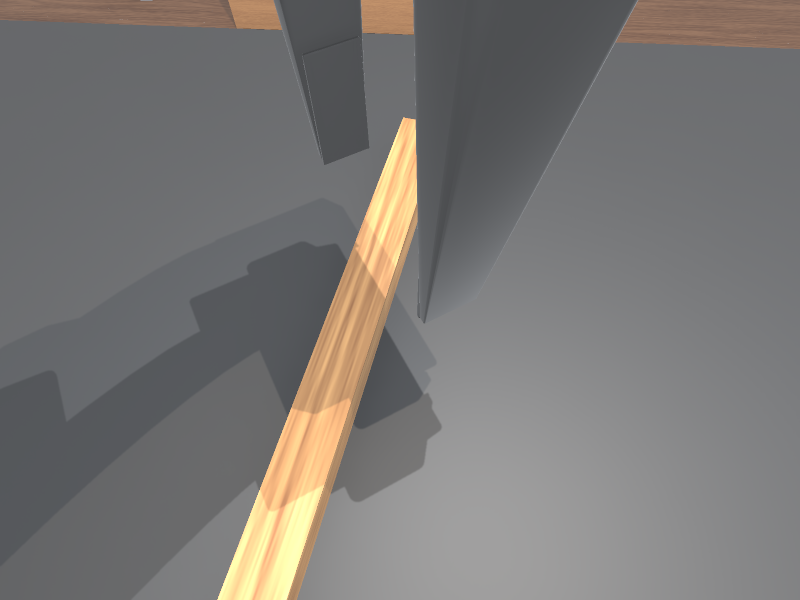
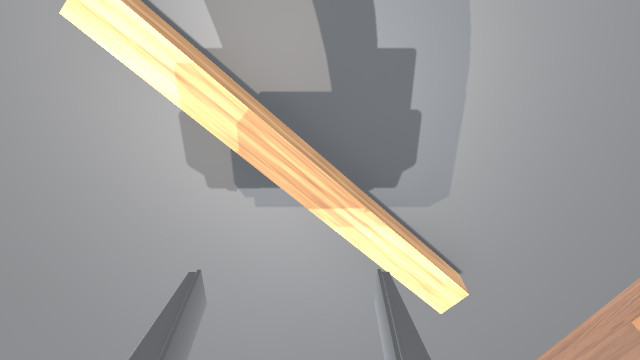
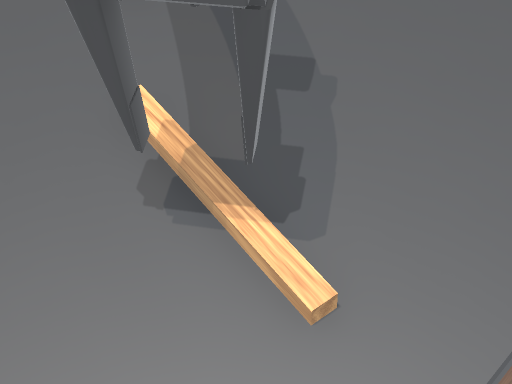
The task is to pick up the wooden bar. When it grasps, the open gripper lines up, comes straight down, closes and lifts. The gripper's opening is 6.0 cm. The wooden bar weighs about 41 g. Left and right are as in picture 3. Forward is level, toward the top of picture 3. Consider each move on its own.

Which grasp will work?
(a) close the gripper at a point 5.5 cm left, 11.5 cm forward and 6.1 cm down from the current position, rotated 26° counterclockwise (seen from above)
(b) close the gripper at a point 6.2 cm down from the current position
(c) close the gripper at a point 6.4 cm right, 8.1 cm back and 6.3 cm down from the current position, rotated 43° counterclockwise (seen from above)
(c)
